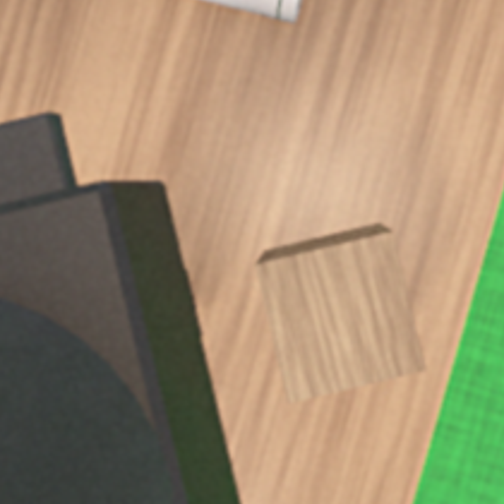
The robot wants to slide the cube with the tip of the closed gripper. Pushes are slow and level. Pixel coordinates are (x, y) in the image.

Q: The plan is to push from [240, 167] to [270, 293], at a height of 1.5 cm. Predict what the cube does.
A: It slides, and turns counterclockwise by about 30° (seen from above).
